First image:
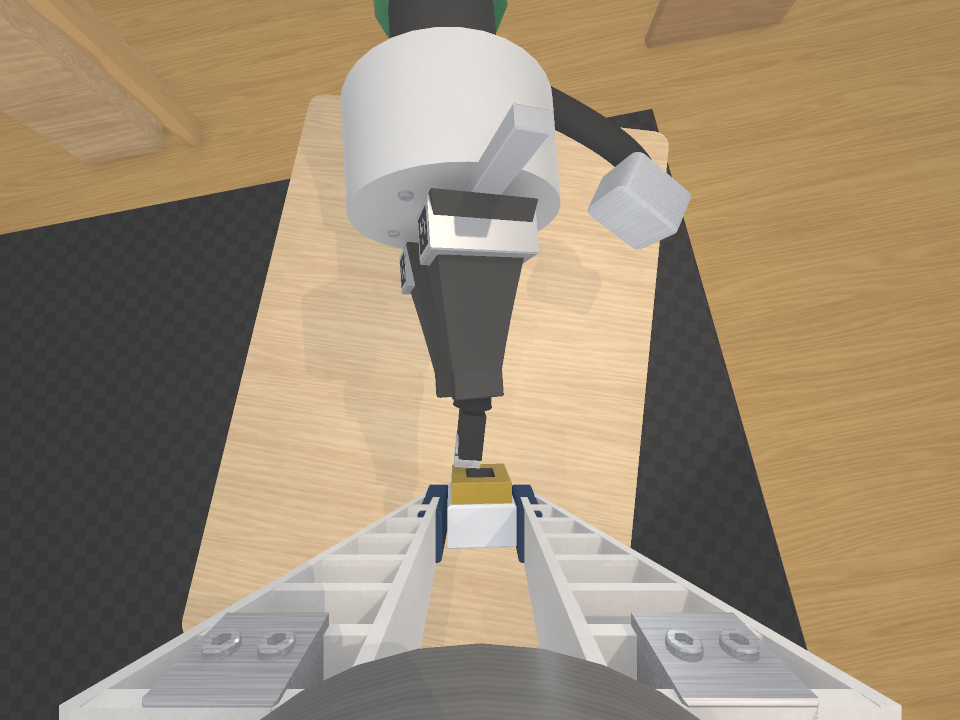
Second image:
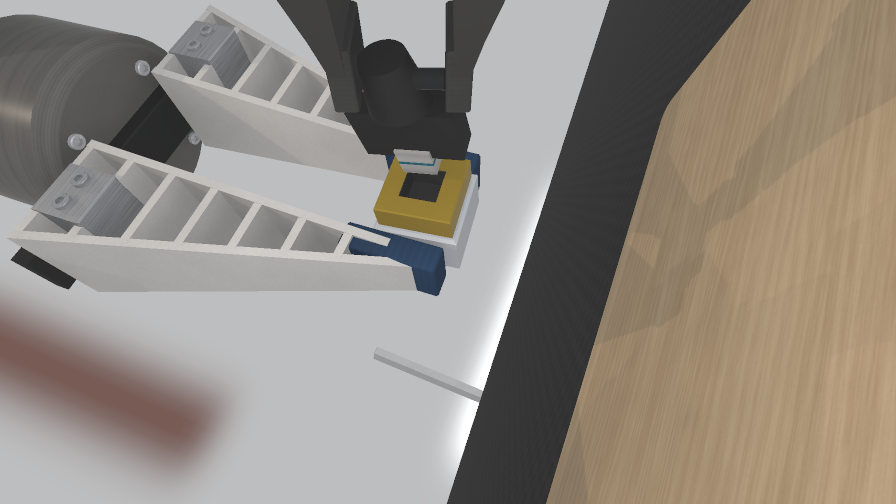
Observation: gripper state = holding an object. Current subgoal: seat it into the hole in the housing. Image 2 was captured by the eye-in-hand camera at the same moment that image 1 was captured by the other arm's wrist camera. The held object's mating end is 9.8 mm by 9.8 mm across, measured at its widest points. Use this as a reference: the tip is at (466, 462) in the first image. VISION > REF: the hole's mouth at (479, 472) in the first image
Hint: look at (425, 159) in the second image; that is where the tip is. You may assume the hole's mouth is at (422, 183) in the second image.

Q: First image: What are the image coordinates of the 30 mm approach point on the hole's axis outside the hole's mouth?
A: (480, 396)

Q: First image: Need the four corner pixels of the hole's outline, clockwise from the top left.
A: (466, 468), (492, 467), (494, 476), (466, 477)

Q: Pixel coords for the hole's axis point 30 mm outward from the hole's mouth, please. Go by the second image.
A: (405, 103)

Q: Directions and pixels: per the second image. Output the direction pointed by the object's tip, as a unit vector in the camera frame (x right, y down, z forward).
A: [0.22, 0.42, 0.88]

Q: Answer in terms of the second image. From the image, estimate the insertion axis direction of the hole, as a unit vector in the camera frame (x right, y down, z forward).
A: [0.09, 0.48, 0.87]

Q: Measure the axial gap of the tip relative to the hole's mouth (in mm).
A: 4.1 mm

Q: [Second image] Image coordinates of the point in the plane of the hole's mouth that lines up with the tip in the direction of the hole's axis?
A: (427, 168)

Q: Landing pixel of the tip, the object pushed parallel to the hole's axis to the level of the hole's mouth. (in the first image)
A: (466, 472)

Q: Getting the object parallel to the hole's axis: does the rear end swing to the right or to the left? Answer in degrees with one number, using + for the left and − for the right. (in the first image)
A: +6

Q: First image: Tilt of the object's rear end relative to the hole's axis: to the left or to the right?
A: Right

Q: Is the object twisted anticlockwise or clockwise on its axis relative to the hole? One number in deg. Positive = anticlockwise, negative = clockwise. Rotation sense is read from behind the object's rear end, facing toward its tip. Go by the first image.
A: +1

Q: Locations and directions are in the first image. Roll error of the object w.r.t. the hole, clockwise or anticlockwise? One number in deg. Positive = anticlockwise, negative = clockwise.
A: +1

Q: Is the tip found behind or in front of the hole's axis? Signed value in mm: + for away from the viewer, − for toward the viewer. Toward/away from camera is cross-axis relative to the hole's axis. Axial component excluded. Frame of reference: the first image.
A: -0.5

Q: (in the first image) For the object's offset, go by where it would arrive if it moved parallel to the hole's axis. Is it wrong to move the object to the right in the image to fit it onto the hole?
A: No

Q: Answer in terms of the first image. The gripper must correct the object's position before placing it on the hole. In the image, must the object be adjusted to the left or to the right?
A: To the right

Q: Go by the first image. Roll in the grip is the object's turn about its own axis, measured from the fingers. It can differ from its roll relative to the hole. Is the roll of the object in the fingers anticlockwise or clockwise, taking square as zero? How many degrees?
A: Clockwise, 14°

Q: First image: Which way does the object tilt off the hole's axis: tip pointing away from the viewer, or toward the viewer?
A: Away

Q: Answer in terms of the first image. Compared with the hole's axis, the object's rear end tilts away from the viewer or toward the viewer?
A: Toward
